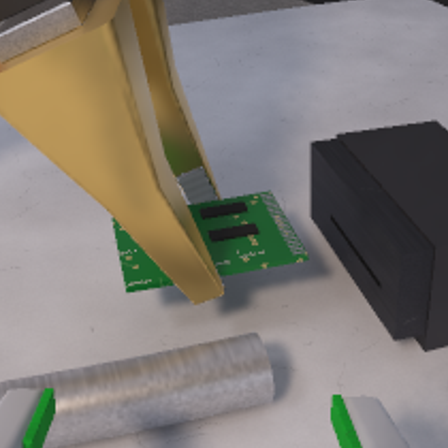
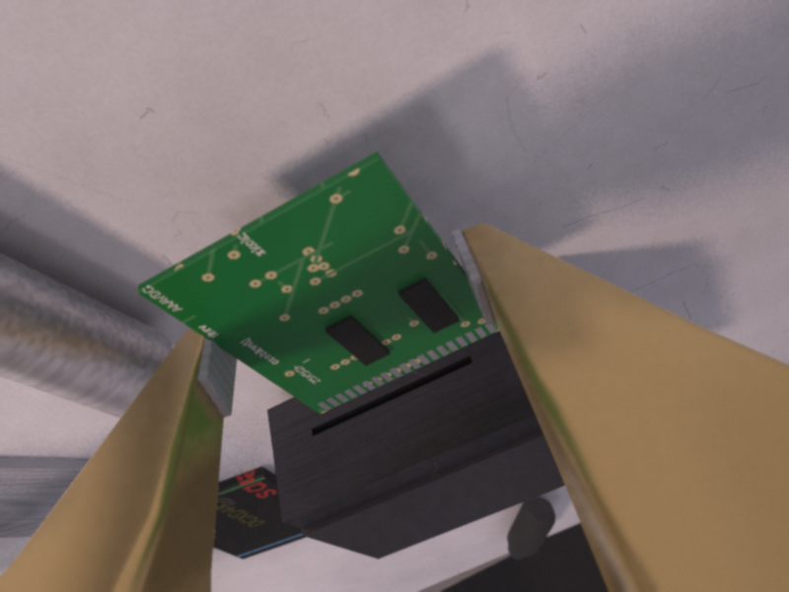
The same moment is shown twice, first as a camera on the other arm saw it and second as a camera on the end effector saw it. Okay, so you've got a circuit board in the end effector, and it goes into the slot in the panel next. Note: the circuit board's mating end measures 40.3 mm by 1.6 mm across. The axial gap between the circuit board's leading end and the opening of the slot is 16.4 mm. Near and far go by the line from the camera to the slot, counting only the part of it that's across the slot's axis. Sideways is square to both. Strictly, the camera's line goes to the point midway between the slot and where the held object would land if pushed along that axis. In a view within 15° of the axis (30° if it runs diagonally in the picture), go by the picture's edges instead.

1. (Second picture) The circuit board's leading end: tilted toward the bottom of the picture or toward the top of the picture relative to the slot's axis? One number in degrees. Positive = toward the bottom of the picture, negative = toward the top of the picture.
2

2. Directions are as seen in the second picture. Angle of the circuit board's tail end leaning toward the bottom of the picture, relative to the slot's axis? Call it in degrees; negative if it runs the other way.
-2

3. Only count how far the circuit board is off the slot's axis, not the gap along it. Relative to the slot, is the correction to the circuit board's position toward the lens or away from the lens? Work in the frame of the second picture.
Away from the lens

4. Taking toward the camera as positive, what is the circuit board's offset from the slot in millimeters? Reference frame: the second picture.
10.9 mm

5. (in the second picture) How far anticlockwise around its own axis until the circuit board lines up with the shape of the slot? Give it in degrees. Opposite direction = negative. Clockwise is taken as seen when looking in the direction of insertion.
-1
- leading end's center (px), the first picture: (288, 223)
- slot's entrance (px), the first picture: (354, 249)
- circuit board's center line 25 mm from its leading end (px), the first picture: (205, 238)
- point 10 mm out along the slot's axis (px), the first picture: (322, 255)
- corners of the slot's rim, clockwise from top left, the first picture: (330, 214), (381, 284), (380, 289), (330, 219)
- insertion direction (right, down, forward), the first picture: [0.97, -0.13, 0.22]
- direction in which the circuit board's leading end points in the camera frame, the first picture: [0.97, -0.15, 0.19]
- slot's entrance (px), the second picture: (388, 397)
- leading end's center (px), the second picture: (408, 369)
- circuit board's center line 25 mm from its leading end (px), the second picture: (343, 309)
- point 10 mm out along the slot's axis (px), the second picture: (366, 381)
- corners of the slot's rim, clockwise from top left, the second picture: (311, 428), (470, 355), (472, 363), (312, 436)
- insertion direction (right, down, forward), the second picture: [0.45, 0.44, 0.78]
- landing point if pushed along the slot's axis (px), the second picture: (442, 397)
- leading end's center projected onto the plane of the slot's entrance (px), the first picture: (340, 214)
